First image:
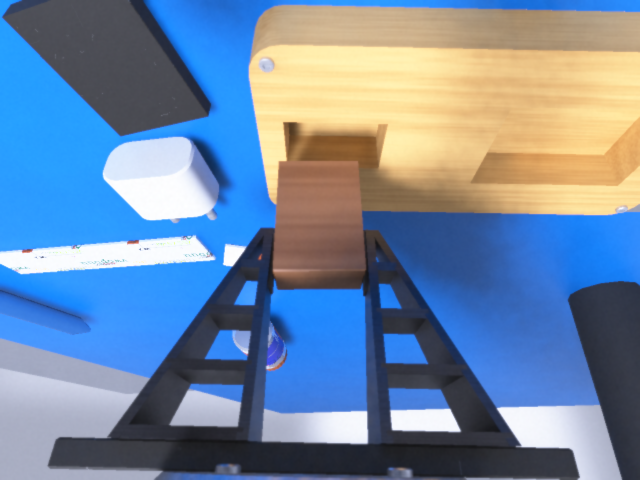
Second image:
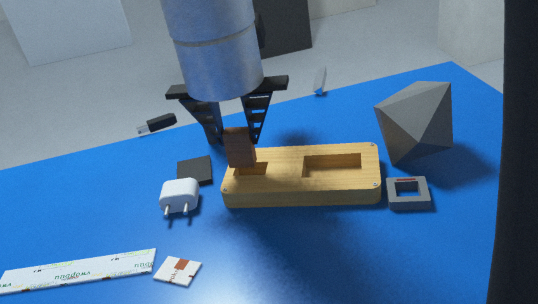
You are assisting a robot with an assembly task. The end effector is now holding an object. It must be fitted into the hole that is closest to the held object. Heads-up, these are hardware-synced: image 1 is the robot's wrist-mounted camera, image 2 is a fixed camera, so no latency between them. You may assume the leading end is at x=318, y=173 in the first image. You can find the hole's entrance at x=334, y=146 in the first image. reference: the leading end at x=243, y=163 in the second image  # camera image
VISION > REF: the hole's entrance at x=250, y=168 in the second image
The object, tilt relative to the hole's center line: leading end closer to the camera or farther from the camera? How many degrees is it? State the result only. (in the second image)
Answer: 0 degrees
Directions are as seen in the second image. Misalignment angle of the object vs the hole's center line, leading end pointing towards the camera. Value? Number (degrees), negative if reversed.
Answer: 0
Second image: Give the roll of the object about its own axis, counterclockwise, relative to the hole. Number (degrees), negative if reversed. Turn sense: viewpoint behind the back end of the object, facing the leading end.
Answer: 0
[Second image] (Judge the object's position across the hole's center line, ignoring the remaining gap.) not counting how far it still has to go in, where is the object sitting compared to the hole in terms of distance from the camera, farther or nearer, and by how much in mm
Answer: nearer, 2.0 mm
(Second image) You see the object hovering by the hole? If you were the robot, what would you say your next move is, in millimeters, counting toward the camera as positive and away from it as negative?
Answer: -2.0 mm
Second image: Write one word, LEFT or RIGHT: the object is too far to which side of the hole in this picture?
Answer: LEFT
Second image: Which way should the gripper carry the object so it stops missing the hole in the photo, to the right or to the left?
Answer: It should carry it to the right.
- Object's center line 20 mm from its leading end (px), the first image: x=318, y=223
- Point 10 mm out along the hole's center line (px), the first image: x=334, y=169
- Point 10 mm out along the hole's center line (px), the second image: x=248, y=160
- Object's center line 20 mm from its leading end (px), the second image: x=240, y=147
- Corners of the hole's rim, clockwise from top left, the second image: x=236, y=163, x=268, y=161, x=265, y=174, x=232, y=175
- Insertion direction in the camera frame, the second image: [0.15, 0.82, 0.55]
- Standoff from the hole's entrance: 9.0 mm
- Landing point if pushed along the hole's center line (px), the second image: x=244, y=171
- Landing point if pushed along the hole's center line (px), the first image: x=318, y=154
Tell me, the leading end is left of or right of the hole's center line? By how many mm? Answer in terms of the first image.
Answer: 5.4 mm left
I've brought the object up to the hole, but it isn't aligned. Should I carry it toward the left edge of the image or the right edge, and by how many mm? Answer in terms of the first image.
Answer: The right edge, 5.4 mm
